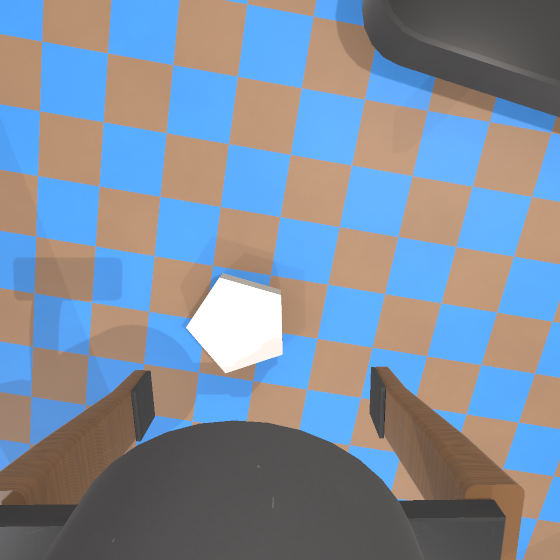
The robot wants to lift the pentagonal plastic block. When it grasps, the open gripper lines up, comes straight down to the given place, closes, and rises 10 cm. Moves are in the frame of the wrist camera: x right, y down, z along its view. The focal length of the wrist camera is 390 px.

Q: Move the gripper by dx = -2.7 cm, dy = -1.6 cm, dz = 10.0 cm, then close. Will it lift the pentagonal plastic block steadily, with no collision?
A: Yes

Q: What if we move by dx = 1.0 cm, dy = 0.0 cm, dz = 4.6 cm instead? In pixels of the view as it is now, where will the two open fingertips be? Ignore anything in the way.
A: (201, 368) and (369, 365)

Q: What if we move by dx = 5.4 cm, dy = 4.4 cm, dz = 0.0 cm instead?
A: (285, 502) and (503, 499)

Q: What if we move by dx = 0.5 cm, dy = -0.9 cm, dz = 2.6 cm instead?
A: (181, 357) and (367, 354)

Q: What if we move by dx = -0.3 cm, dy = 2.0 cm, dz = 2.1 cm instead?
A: (160, 424) and (352, 421)
